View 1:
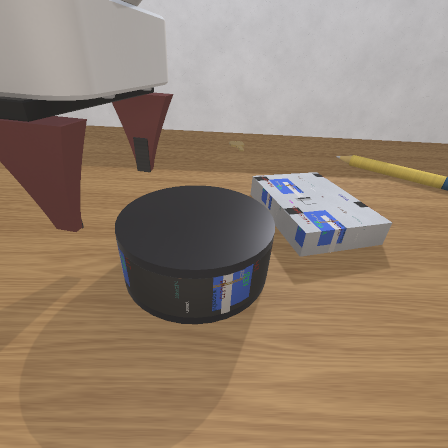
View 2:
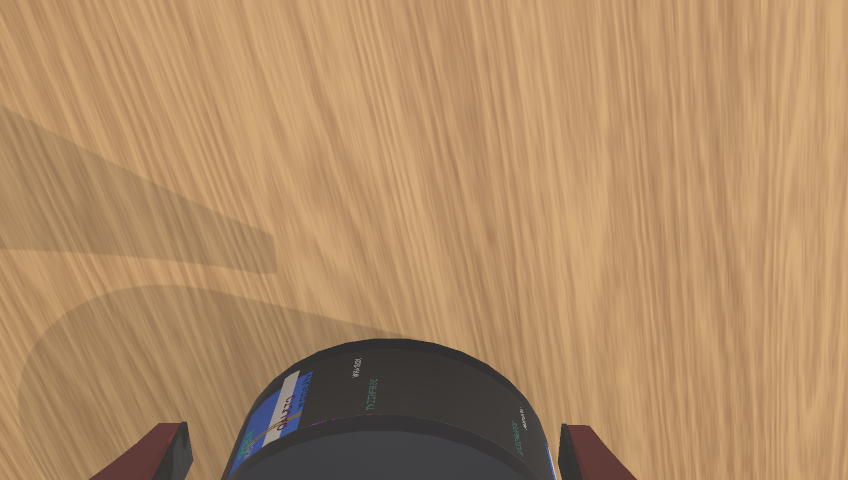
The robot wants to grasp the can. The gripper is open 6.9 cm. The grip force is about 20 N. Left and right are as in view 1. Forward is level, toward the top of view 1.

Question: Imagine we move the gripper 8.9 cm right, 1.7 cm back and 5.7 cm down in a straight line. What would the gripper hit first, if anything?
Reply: The can
